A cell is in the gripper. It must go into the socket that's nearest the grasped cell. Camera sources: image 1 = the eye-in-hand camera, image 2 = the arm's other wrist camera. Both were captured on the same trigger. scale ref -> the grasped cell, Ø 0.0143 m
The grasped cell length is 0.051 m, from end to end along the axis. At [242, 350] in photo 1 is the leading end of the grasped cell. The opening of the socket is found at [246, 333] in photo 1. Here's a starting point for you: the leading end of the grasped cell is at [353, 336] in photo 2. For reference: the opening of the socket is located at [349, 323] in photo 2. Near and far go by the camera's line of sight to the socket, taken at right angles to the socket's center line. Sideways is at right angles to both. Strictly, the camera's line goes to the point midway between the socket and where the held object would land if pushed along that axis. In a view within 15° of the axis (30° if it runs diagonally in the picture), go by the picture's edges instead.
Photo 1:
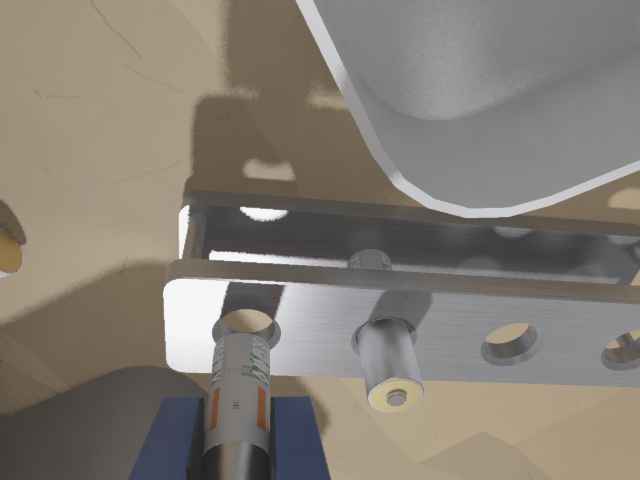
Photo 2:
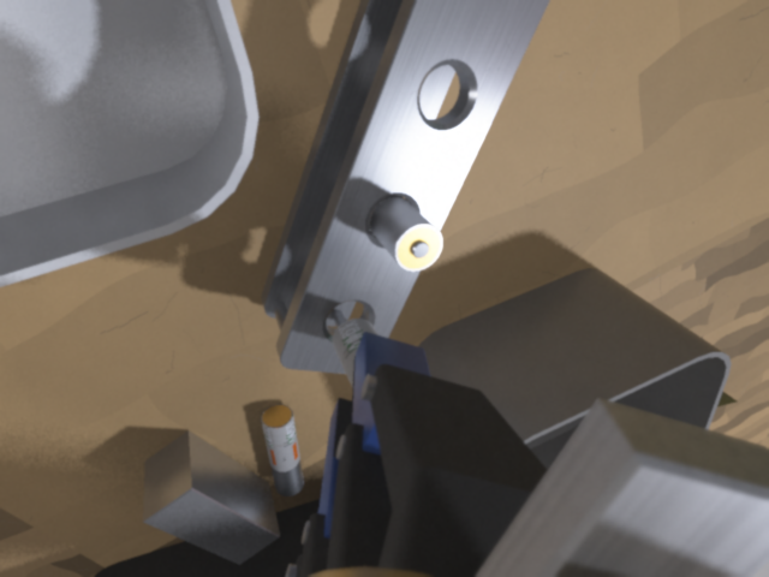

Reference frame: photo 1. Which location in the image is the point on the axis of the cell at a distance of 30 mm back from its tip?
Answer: [236, 459]

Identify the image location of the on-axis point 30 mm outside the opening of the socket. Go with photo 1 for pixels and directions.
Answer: [241, 434]

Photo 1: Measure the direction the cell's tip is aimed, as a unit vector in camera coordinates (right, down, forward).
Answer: [-0.07, -0.62, 0.78]

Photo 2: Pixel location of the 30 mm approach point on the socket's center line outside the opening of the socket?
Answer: [381, 382]

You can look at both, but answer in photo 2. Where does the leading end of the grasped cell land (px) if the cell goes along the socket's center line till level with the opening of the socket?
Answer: [347, 325]

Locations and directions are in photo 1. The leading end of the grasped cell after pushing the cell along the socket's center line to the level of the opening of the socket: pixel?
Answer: [243, 332]

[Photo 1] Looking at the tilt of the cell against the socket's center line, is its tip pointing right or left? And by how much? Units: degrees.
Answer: 0°

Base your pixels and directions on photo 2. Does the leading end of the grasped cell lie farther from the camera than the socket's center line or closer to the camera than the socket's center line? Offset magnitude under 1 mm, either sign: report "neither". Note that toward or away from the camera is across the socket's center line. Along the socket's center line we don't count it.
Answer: neither
